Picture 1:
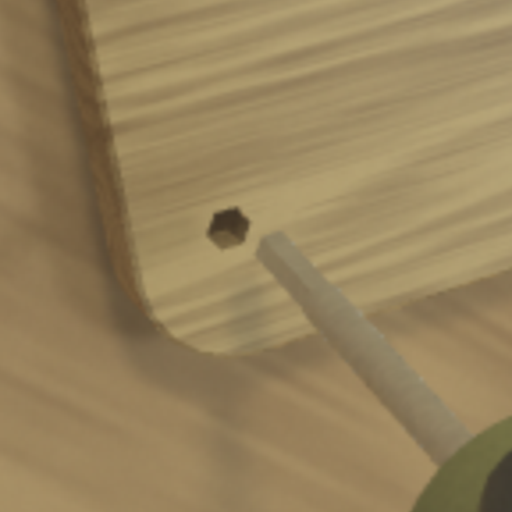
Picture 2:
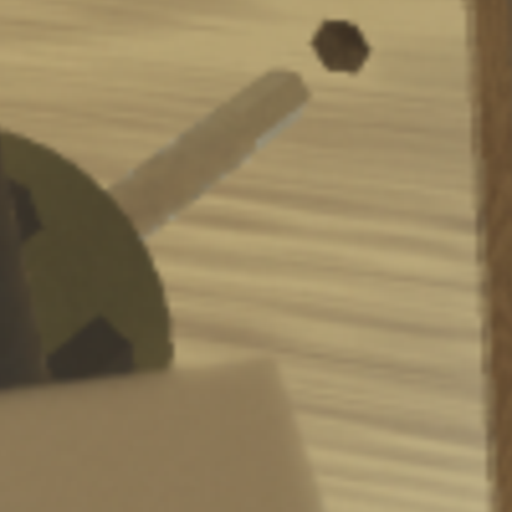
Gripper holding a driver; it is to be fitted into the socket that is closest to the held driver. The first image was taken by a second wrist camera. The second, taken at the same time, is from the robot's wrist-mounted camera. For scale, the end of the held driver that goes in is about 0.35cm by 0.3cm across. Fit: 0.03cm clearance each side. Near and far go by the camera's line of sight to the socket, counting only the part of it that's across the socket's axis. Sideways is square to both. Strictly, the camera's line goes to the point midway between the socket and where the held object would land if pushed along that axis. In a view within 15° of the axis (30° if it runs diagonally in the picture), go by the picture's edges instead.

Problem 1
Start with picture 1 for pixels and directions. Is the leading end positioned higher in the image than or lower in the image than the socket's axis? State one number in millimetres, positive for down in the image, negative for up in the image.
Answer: -0.3
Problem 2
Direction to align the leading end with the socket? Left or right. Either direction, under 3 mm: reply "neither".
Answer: neither
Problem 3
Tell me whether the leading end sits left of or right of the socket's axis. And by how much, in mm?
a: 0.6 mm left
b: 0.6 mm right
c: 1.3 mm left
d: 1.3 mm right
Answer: d
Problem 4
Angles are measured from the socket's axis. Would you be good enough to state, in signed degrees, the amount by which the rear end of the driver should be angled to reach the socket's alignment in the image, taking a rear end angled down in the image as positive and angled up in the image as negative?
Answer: -10°
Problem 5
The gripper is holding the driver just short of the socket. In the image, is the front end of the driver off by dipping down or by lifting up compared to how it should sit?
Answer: up
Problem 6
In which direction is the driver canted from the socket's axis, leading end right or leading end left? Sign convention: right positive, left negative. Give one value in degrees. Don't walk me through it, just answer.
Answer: -2
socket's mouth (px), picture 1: (229, 228)
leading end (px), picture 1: (272, 247)
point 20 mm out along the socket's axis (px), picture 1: (317, 303)
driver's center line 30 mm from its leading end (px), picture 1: (435, 428)
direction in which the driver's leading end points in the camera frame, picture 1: [-0.54, -0.41, 0.73]
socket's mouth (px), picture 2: (340, 46)
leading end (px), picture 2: (286, 92)
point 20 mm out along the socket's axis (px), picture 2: (236, 187)
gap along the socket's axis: 7.0 mm
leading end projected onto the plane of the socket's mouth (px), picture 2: (321, 46)
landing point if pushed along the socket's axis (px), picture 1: (242, 223)
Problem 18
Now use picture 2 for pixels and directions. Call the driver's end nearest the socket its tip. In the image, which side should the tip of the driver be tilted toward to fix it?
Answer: Left
